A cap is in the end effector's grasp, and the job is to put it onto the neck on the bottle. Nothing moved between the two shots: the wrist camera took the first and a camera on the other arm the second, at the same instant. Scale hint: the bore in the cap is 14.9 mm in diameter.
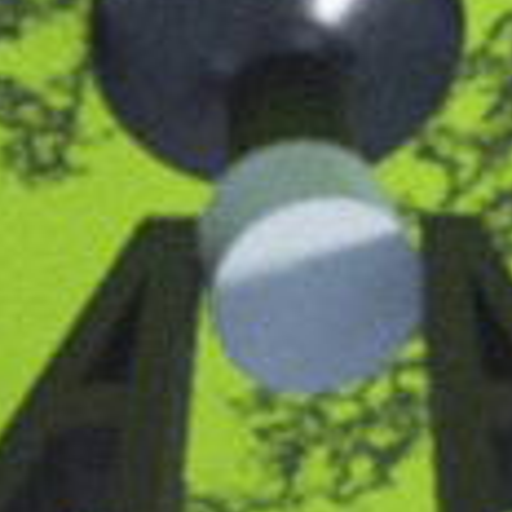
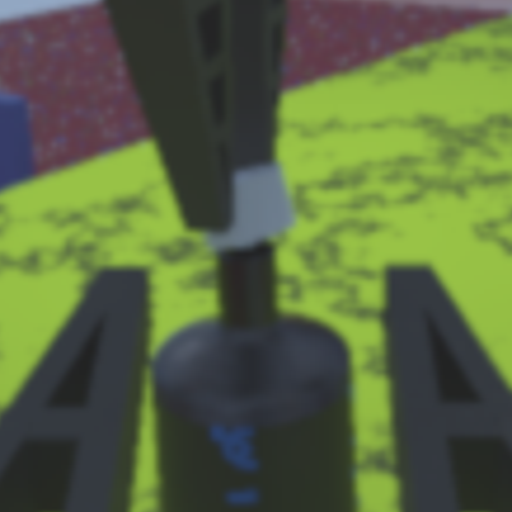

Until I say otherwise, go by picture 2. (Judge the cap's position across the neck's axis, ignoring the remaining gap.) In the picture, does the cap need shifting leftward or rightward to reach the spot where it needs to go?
It needs shifting leftward.
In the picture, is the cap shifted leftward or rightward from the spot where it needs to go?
It's shifted rightward.
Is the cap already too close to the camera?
Yes
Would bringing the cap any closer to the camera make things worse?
Yes
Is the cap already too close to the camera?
Yes
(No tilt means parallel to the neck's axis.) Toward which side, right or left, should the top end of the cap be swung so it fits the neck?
right
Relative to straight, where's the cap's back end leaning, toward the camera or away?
It's leaning away from the camera.
